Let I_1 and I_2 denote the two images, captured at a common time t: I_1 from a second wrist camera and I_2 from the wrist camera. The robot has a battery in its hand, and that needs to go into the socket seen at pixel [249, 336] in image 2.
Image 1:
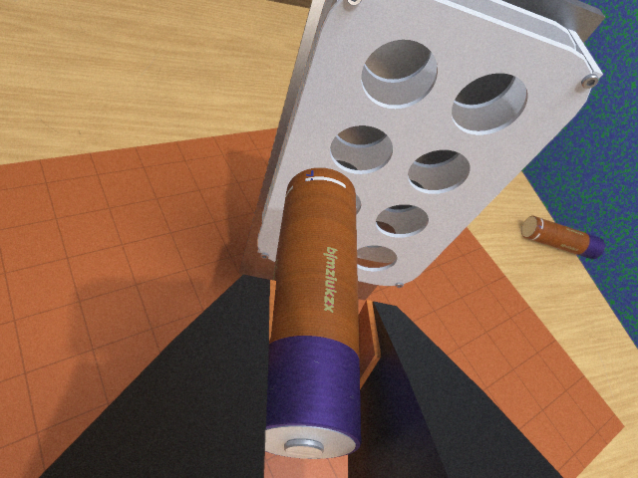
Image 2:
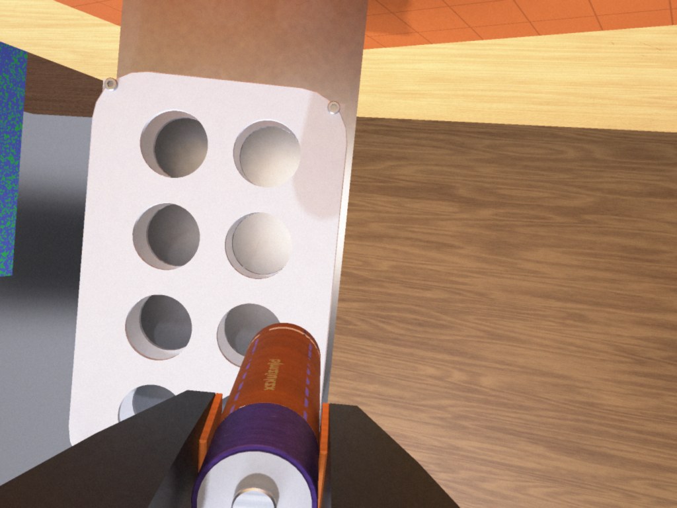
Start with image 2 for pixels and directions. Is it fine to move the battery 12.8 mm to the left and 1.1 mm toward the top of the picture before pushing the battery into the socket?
Not yet. Tilt the battery's tail end 6° toward the top of the picture, pivoting on its tip. Then make that move, and push it straight in.
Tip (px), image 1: (321, 194)
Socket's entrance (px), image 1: (361, 151)
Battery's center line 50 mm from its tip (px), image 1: (310, 345)
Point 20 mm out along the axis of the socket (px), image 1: (360, 193)
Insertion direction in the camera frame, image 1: [0.06, -0.80, 0.60]
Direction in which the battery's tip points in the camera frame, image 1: [0.04, -0.73, 0.68]
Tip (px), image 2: (283, 357)
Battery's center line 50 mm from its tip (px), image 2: (266, 445)
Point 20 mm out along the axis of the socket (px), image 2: (240, 350)
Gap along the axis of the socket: 24.6 mm
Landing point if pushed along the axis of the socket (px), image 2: (289, 339)
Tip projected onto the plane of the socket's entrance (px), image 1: (325, 141)
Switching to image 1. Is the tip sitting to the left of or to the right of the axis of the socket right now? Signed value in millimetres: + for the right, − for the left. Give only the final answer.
-12.3
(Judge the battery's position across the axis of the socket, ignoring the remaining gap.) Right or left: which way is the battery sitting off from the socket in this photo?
left
